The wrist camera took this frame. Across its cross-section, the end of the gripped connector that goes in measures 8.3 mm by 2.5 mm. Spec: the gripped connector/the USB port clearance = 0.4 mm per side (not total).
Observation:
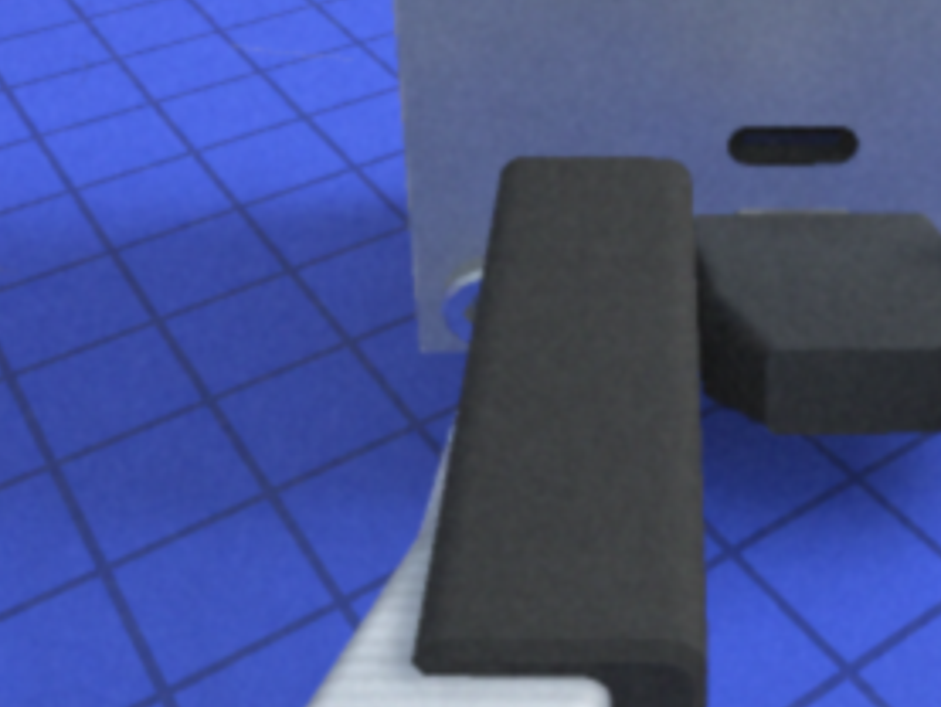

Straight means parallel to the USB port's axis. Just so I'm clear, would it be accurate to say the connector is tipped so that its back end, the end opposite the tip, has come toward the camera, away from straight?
Yes
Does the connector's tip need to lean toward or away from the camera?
It needs to lean toward the camera.
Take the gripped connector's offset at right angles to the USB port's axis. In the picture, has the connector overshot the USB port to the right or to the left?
It has overshot to the left.
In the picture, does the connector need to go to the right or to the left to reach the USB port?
It needs to go to the right.
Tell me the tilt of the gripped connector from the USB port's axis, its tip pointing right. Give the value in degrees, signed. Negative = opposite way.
-5
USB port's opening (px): (792, 145)
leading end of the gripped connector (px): (790, 228)
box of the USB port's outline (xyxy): [727, 125, 858, 165]
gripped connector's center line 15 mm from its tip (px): (829, 300)
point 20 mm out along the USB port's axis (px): (834, 339)
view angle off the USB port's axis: 33°
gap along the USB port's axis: 0.95 cm
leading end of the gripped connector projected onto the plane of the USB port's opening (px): (774, 145)
